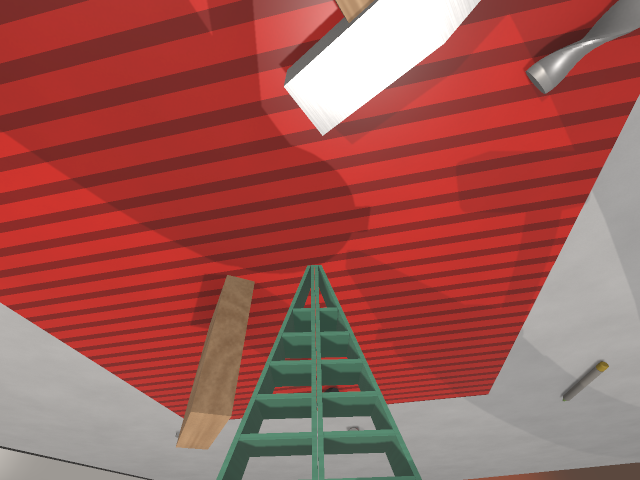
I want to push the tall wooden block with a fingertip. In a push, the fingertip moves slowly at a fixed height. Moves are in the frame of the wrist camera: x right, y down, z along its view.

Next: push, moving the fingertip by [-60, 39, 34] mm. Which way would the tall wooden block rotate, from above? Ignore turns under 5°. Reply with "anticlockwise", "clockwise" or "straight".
anticlockwise

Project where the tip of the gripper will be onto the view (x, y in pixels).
[218, 332]

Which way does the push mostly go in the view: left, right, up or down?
left

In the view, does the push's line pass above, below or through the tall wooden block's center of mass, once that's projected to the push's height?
Above it

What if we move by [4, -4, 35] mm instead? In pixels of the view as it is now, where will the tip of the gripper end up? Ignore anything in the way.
[322, 263]

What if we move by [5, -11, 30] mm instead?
[324, 252]

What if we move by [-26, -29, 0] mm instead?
[263, 218]

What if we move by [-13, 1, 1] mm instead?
[288, 278]

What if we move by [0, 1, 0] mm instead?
[315, 277]
